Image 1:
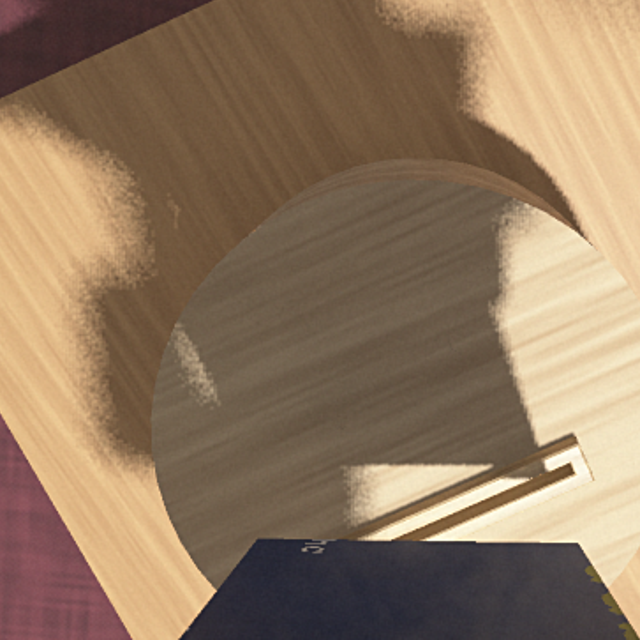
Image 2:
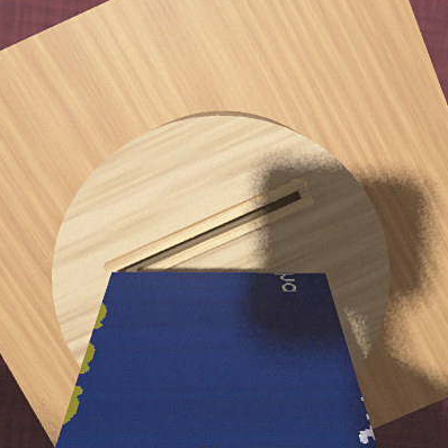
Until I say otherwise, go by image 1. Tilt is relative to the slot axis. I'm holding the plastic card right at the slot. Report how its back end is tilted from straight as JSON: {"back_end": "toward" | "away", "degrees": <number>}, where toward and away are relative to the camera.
{"back_end": "toward", "degrees": 17}
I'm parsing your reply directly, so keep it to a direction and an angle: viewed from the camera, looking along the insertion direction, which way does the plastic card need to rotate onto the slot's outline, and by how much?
counterclockwise 26°
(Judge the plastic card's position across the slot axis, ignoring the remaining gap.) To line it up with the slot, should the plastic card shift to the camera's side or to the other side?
the other side
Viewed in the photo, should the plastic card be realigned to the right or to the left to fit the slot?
Right
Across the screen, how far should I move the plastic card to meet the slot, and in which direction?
3.3 mm to the right
